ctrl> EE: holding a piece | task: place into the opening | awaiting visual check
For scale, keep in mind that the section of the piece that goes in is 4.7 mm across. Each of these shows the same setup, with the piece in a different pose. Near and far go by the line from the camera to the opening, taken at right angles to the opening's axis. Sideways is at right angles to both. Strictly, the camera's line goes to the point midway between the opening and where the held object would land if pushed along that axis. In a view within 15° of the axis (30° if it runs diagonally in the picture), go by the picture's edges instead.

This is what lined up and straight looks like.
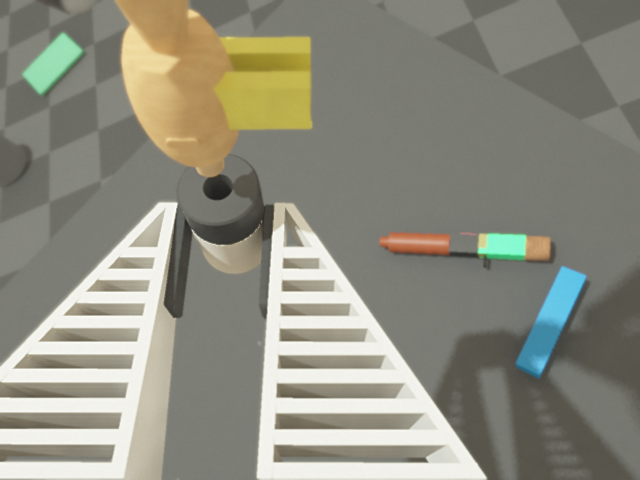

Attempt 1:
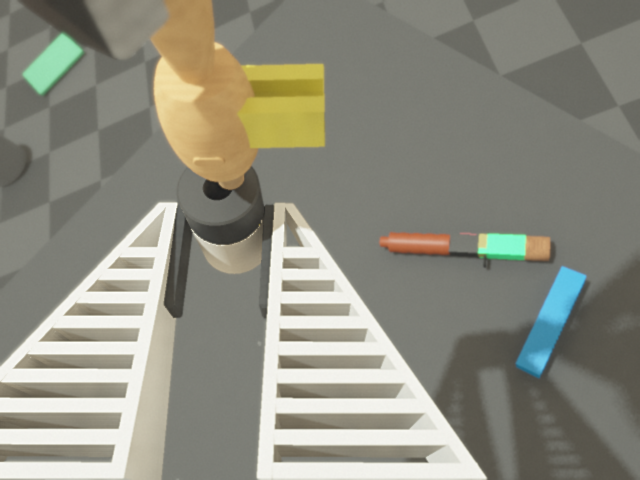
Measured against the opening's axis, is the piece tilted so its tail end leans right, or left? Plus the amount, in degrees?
Left, 1°

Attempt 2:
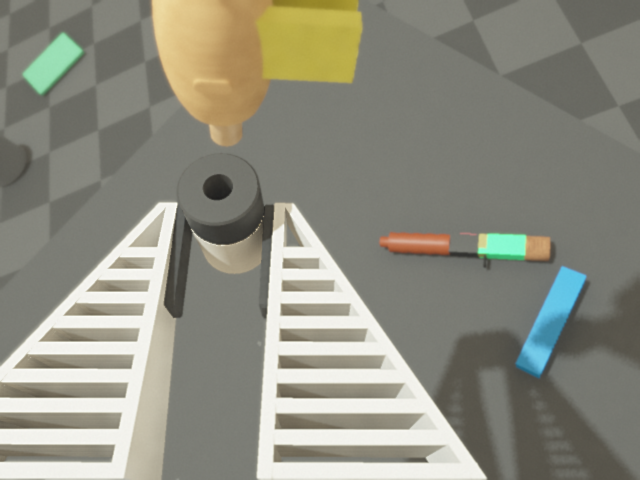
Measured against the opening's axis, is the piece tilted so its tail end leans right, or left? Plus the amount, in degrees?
Right, 6°

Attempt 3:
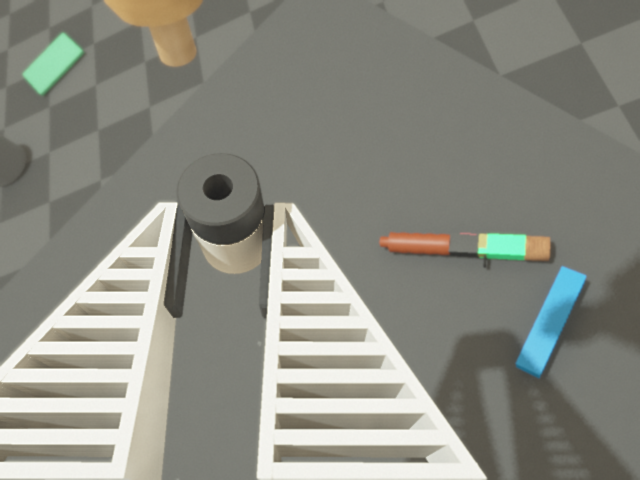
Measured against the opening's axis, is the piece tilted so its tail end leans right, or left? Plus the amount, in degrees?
0°
